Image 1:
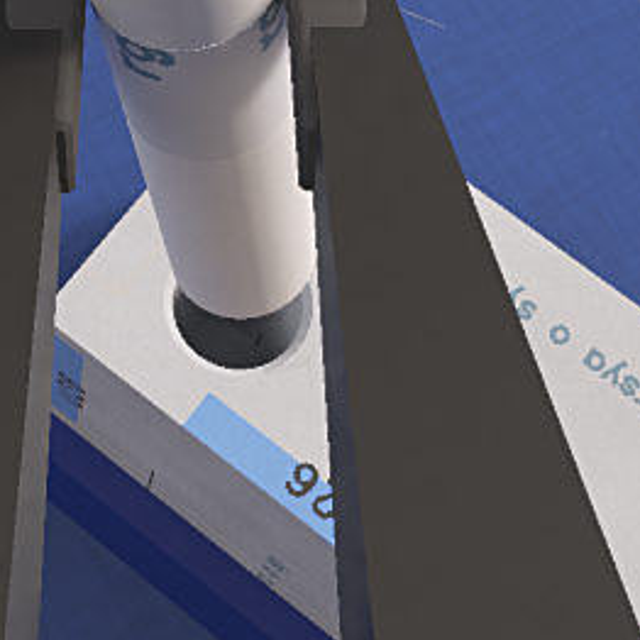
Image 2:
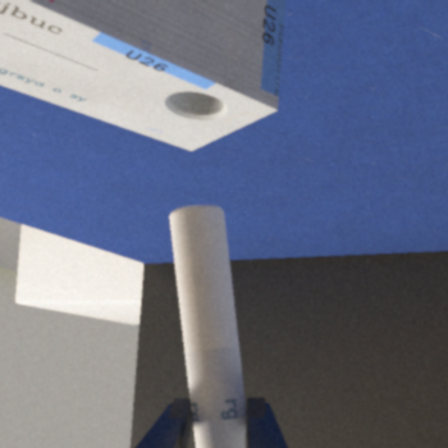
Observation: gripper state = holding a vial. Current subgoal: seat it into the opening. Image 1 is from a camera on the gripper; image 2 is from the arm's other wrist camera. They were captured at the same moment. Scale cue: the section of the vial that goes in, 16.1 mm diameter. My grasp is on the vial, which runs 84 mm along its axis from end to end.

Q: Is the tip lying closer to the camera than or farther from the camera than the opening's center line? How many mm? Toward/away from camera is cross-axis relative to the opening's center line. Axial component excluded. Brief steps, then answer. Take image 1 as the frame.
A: Image 1: tip at (243, 251), opening at (238, 302)
Image 2: tip at (196, 210), opening at (196, 106)
Let g be the gap along the axis, d the offset away from image 1's camera, and s the offset to the right in image 1
s ≈ -1.4 mm
In image 1 it looks 5.4 mm out along the axis: 0.32 g + 0.95 d + 0.01 s = 5.4
In image 2 it looks 28.2 mm out along the axis: 0.92 g + 0.4 d - 0.08 s = 28.2
Solving: g = 32.9 mm, d = -5.4 mm
Answer: 5.4 mm closer
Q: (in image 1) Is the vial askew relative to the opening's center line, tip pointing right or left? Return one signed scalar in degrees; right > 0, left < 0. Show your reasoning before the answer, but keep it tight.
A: Tip at (243, 251)
50 mm back along its center line: (198, 33)
If it were straight, that would be at (304, 59)
The difference has a component of 109.2 px left
At about 11.66 px/mm, that's 109.2 / 11.66 = 9.4 mm
Its rear end leans asin(9.4 / 50) = 11° that way, so its tip points right
Answer: +11
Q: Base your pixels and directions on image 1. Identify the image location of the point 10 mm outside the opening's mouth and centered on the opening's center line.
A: (247, 277)
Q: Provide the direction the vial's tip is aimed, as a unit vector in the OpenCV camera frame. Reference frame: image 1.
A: [0.09, 0.49, 0.86]
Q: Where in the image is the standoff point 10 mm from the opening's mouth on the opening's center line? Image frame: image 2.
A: (193, 139)
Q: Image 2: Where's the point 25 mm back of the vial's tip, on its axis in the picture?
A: (206, 295)
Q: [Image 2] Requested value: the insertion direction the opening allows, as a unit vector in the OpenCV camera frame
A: [0.07, -1.00, 0.01]
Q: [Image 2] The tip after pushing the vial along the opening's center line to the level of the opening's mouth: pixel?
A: (204, 100)
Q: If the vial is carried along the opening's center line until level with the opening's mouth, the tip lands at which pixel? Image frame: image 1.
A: (215, 337)
